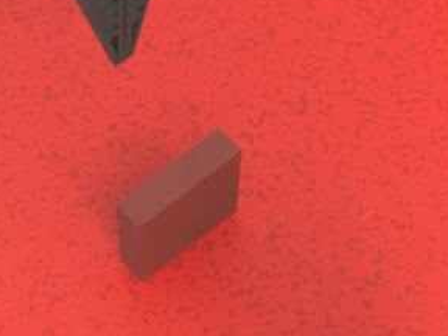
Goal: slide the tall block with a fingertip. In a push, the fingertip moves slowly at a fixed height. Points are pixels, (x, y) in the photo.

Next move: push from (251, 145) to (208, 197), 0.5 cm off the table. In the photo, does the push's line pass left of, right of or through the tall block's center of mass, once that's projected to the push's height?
Through it

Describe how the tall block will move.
It slides along with almost no turn.
